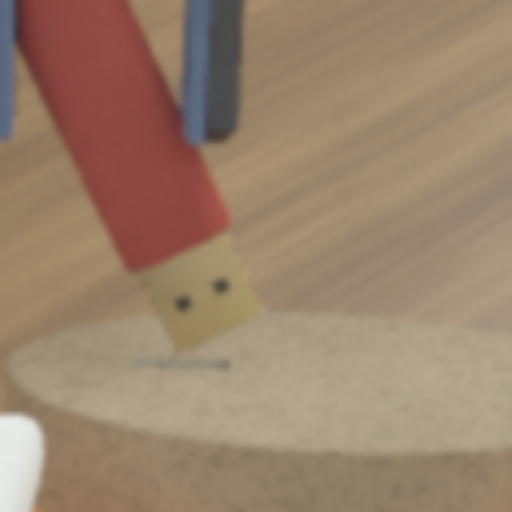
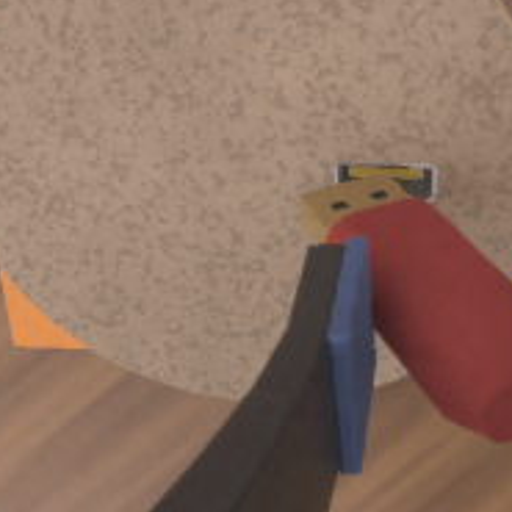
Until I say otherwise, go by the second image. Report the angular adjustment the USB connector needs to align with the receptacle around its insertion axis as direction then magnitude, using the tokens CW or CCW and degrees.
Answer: CW 4
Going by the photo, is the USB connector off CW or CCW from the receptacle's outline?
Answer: It's off 4° CCW.
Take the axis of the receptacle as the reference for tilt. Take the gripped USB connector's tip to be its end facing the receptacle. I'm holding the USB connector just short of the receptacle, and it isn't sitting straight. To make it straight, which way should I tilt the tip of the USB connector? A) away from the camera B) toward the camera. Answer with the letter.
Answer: B
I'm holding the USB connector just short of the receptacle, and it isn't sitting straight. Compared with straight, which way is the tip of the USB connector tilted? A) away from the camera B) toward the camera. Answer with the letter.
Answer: A
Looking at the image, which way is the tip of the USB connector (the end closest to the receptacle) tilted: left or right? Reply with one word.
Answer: left
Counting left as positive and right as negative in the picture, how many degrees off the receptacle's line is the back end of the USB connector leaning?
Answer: -26°
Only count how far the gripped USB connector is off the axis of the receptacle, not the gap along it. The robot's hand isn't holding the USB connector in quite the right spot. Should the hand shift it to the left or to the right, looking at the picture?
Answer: It should shift it to the right.
